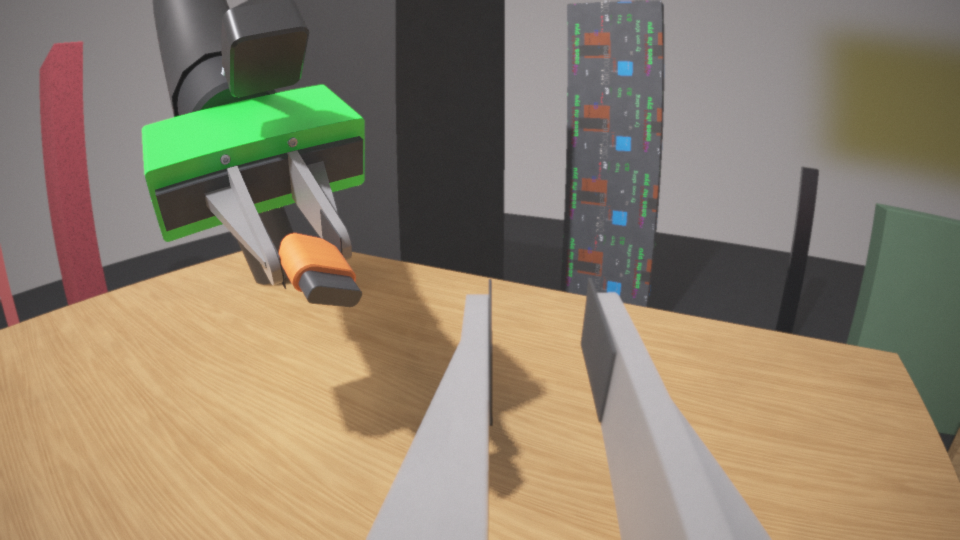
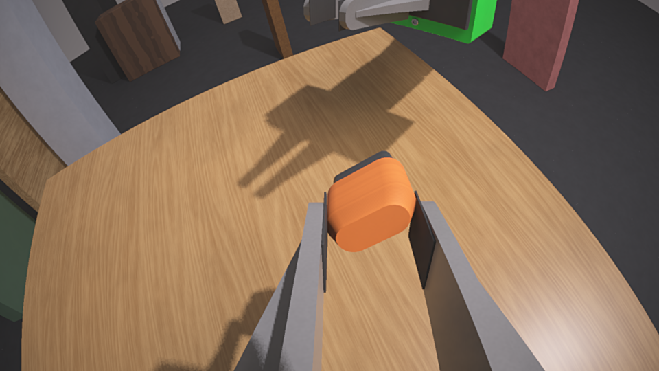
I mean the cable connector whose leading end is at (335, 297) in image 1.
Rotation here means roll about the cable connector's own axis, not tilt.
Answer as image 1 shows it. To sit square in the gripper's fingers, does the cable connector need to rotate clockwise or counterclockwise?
counterclockwise

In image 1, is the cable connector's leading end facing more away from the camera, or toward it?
toward
